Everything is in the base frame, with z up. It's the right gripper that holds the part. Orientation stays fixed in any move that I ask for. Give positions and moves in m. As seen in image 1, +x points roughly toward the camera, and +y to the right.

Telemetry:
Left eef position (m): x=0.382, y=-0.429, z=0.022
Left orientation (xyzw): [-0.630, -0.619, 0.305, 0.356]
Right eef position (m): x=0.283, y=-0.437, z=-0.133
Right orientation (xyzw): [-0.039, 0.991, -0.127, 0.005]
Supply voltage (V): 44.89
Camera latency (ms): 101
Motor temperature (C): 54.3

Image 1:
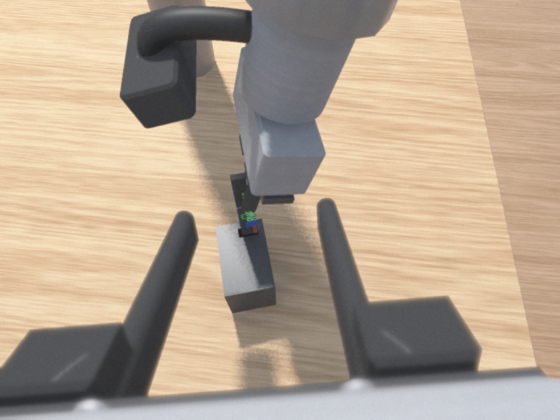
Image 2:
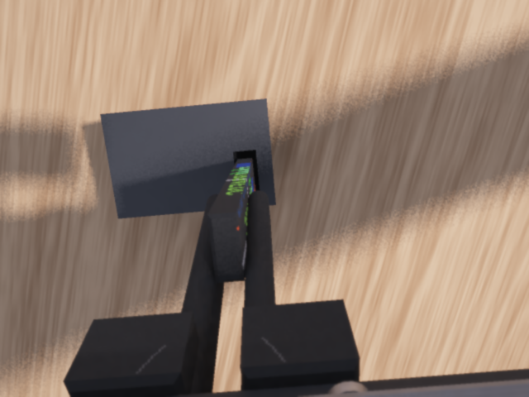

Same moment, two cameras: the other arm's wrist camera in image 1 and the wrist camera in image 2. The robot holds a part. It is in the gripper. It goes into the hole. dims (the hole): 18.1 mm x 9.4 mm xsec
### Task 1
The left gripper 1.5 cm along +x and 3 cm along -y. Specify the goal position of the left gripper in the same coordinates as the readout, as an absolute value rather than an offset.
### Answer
x=0.397, y=-0.459, z=0.022
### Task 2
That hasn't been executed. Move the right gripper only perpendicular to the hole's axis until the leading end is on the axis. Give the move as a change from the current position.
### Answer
x=0.000, y=-0.001, z=0.000
